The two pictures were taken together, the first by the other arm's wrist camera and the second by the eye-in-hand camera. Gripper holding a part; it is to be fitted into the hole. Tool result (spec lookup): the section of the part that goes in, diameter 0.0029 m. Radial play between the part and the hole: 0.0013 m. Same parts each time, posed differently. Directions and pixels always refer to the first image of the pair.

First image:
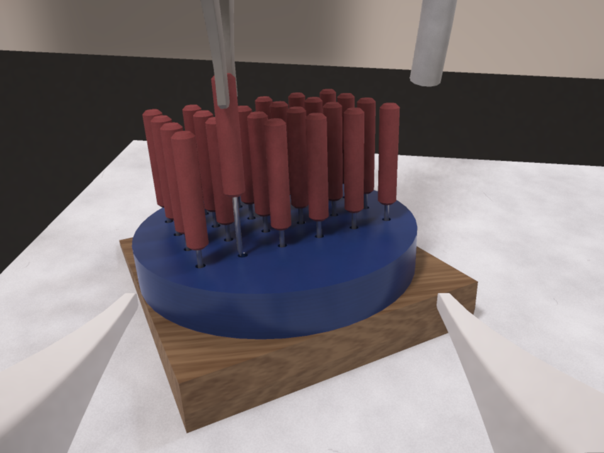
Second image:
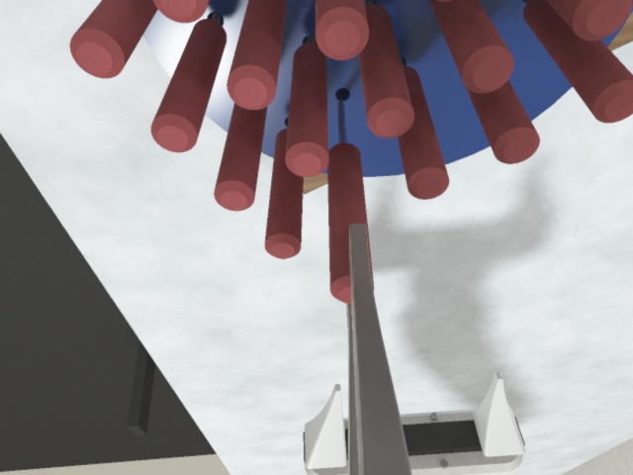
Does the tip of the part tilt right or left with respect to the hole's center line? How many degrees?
left, 0.1°
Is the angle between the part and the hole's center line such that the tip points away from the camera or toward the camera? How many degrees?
away, 0.1°
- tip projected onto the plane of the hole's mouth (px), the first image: (240, 256)
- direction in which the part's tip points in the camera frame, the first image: [0.04, 0.92, 0.40]

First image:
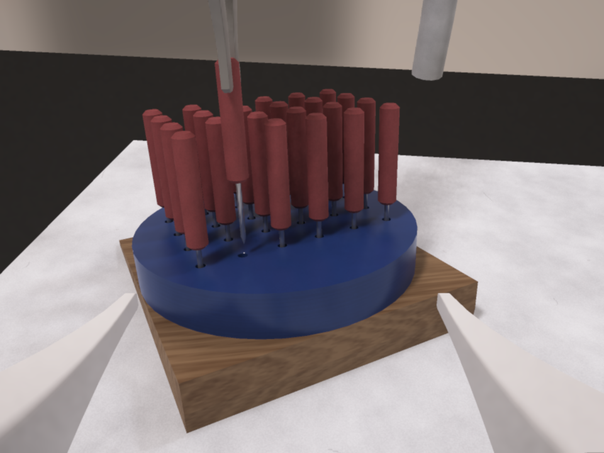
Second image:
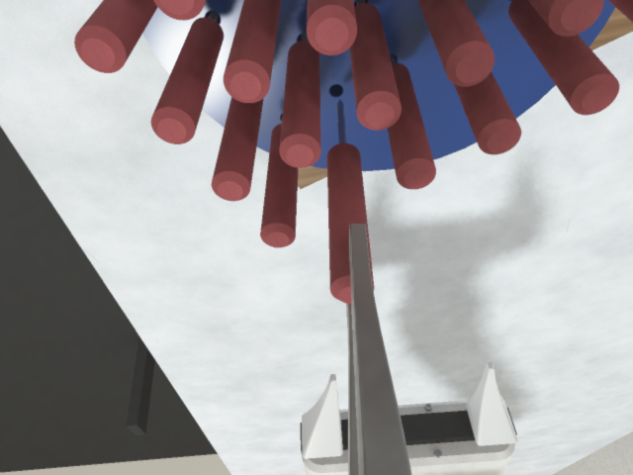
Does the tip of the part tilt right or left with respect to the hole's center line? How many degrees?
0.0°
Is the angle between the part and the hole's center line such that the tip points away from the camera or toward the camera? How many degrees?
toward, 0.1°
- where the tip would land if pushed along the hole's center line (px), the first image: (245, 254)
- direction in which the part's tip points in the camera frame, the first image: [0.04, 0.92, 0.39]

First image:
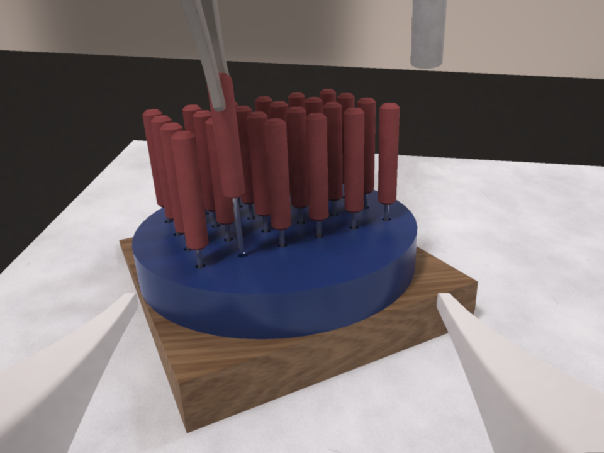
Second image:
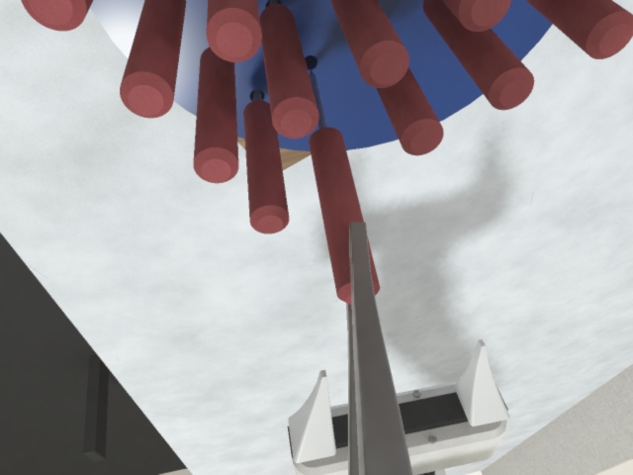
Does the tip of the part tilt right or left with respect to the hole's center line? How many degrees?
right, 1.5°
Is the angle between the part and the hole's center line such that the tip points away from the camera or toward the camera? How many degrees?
away, 8.3°
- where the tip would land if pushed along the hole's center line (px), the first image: (242, 256)
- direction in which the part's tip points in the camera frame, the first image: [0.04, 0.85, 0.52]

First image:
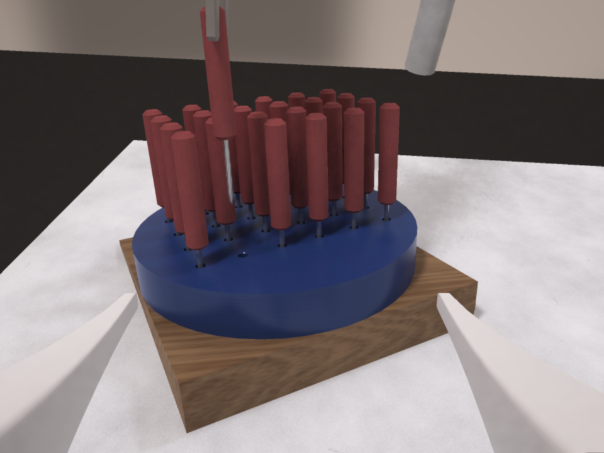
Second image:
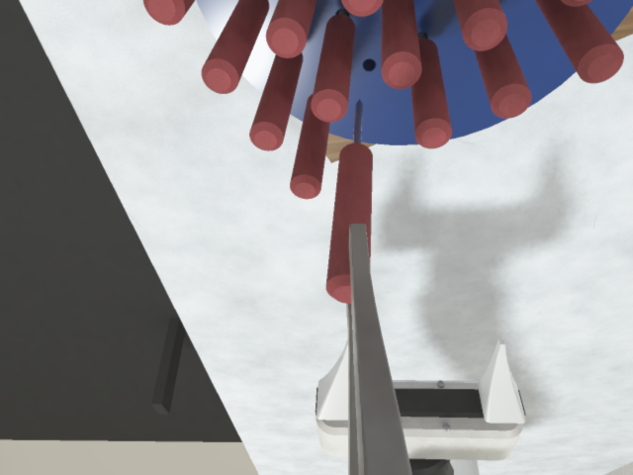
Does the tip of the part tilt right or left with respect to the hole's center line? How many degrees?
0.0°
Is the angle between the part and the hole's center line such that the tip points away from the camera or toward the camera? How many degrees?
0.0°
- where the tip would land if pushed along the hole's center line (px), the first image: (237, 254)
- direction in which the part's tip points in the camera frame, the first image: [0.04, 0.92, 0.39]

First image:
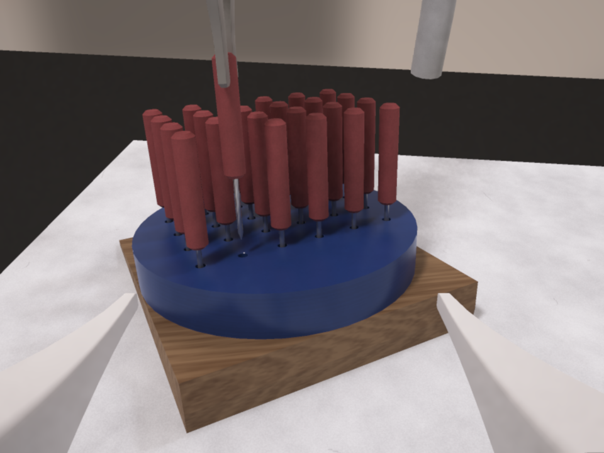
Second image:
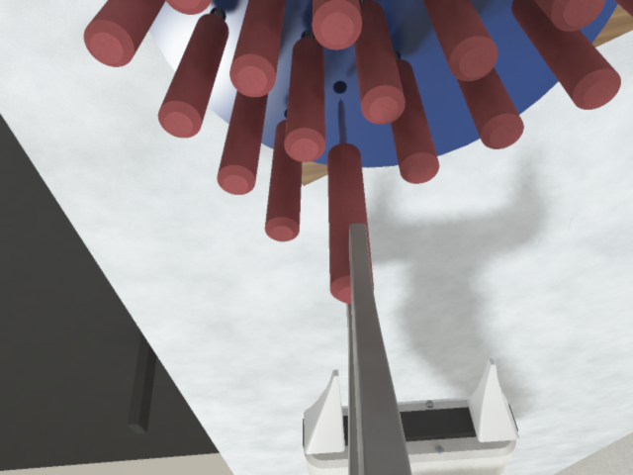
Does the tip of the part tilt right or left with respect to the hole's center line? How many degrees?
0.0°
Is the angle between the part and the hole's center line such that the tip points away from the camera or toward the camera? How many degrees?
0.0°
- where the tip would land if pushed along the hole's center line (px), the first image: (242, 255)
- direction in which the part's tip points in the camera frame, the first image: [0.04, 0.92, 0.39]

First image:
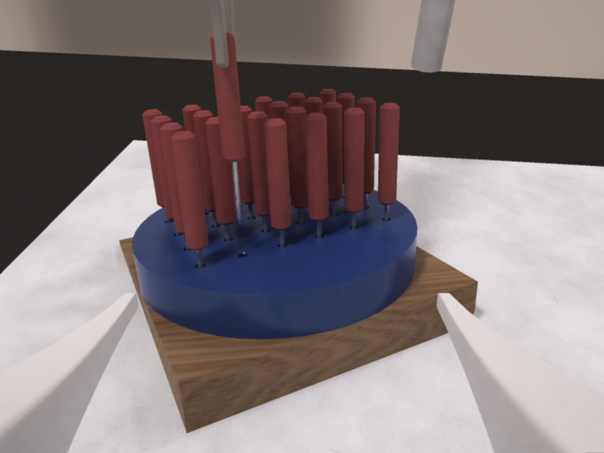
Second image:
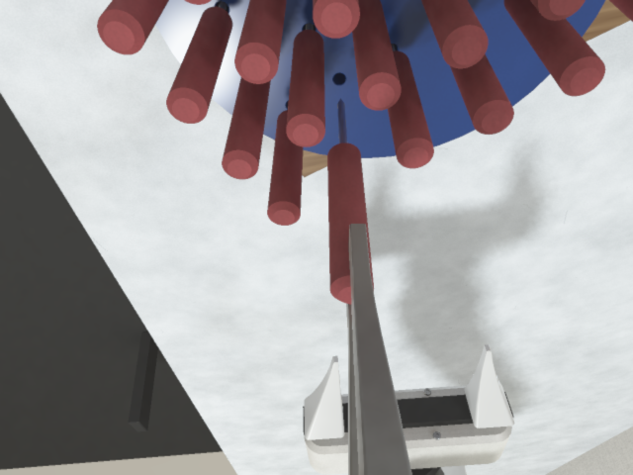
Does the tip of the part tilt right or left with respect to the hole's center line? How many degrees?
0.0°
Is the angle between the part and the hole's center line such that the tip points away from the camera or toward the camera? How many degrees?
away, 0.1°
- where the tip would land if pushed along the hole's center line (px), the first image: (243, 254)
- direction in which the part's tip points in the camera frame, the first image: [0.04, 0.92, 0.40]
